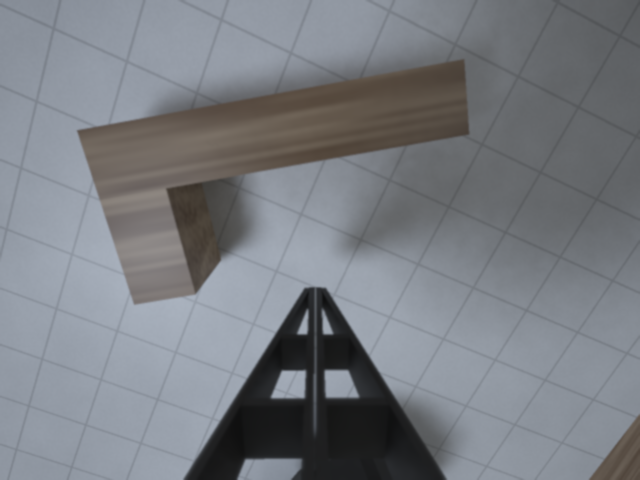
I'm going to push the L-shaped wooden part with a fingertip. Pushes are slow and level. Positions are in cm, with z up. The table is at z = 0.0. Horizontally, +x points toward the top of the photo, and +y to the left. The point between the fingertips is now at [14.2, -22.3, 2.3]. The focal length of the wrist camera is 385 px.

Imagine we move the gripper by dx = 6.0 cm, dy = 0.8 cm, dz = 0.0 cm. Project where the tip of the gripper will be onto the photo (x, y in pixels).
[282, 61]

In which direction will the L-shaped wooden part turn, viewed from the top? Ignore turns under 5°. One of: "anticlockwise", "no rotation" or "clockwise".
anticlockwise
